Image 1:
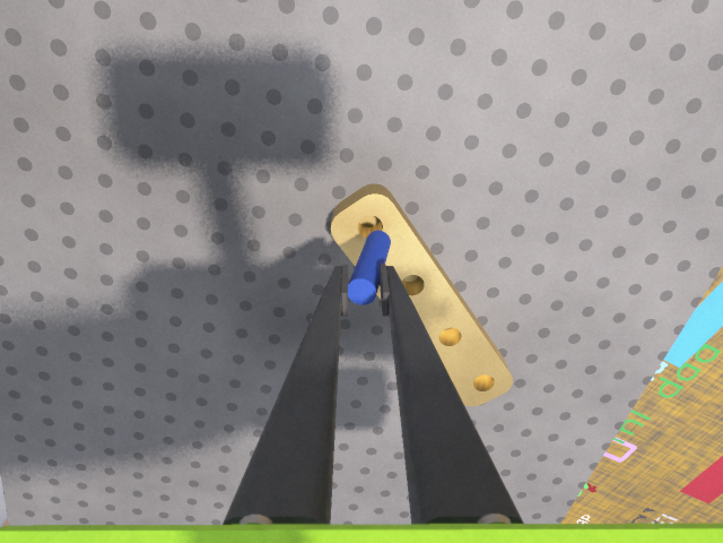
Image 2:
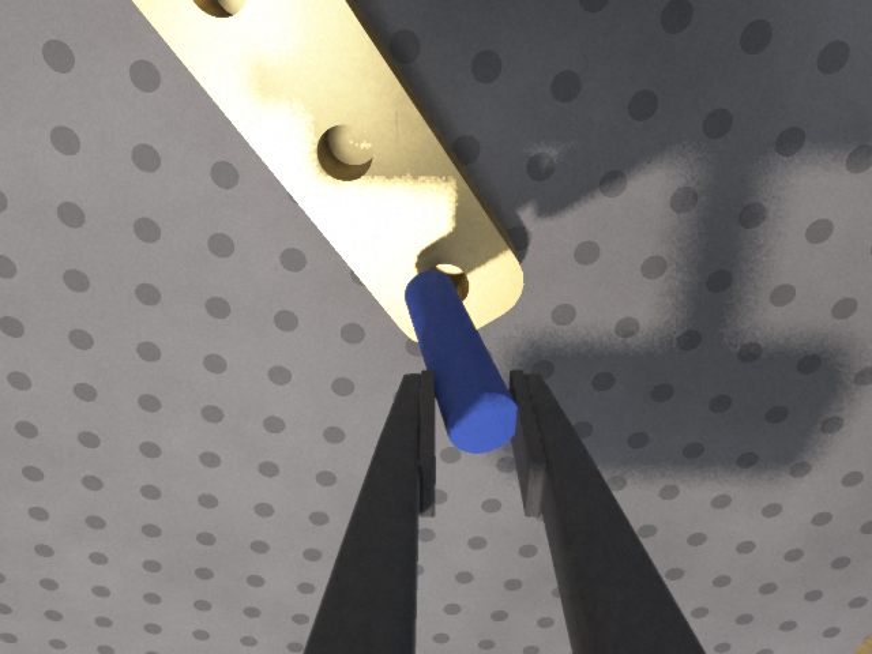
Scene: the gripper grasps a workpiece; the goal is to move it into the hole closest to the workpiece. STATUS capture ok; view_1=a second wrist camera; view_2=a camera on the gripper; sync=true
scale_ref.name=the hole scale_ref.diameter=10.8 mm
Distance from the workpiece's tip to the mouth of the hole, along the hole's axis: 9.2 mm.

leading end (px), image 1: (378, 241)
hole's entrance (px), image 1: (370, 227)
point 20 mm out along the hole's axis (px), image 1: (371, 246)
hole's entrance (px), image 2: (444, 287)
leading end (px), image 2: (429, 294)
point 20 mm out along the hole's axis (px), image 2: (446, 333)
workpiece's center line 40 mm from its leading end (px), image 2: (479, 414)
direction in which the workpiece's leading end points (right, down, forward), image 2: [-0.18, -0.46, 0.87]
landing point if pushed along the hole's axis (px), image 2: (429, 275)
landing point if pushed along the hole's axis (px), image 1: (377, 233)

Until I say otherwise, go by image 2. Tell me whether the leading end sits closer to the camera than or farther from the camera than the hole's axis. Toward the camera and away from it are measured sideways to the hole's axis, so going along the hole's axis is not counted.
closer

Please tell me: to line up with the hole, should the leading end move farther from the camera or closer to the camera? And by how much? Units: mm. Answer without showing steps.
farther, 2.9 mm

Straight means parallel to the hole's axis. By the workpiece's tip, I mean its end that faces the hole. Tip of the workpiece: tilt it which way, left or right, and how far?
10.2° to the right

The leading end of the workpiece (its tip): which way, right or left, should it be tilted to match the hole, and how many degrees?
Right, 10.2°
